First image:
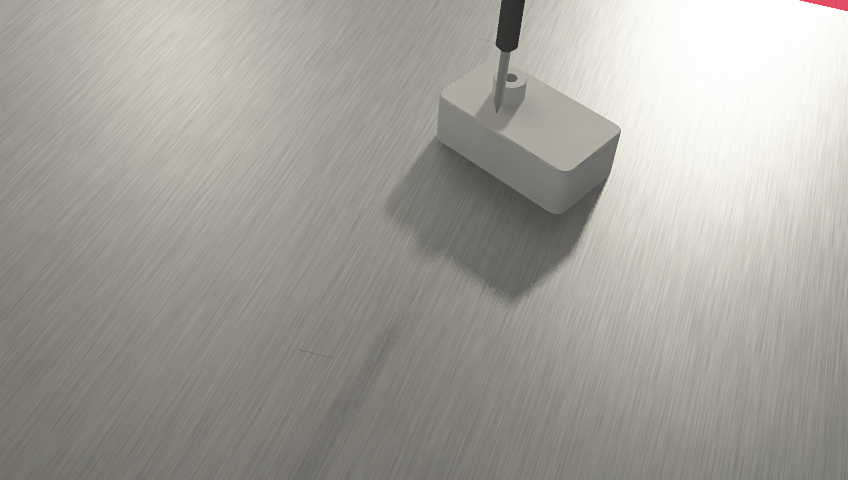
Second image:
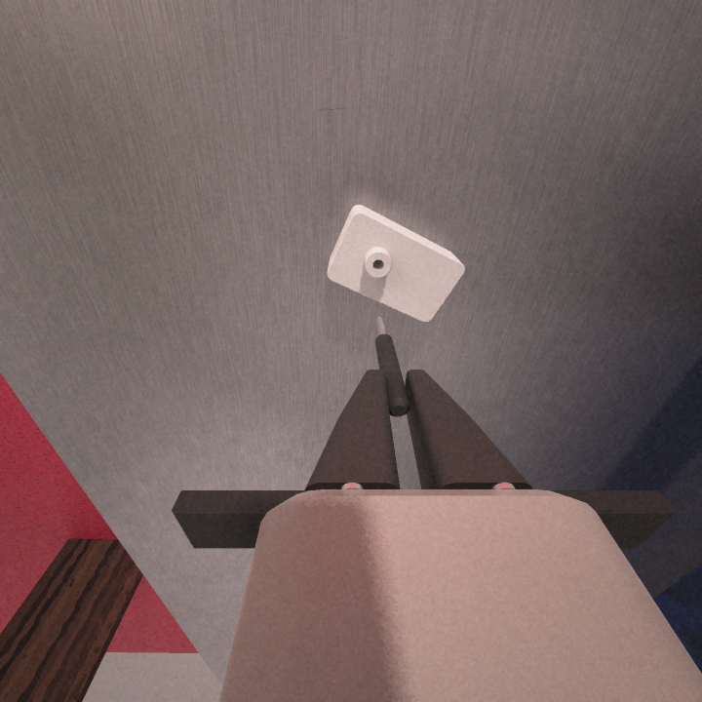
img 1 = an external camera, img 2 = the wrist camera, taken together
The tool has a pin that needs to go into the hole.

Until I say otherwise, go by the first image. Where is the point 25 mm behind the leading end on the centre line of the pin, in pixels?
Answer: (504, 62)
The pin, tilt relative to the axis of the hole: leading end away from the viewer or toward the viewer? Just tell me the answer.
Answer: Toward
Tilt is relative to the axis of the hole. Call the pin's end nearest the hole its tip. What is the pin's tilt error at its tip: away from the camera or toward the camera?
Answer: The tip is off by 4° toward the camera.
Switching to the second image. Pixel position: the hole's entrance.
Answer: (378, 265)
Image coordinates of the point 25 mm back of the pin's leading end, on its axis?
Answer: (382, 334)
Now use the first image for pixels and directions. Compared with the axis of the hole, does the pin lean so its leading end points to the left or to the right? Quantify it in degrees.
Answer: 1° left
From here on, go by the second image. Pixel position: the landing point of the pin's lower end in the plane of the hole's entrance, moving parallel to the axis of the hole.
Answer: (378, 313)
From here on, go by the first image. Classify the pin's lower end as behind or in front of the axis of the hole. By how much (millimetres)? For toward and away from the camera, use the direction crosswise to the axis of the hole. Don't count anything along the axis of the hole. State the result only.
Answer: 30 mm in front
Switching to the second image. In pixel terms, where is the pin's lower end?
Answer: (378, 316)
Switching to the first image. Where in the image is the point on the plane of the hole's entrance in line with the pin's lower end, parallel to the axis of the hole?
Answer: (495, 119)
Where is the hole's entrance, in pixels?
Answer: (510, 77)
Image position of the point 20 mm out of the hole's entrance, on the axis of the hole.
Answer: (515, 40)
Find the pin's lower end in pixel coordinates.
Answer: (496, 112)
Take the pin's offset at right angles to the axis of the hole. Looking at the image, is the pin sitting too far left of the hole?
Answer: Yes
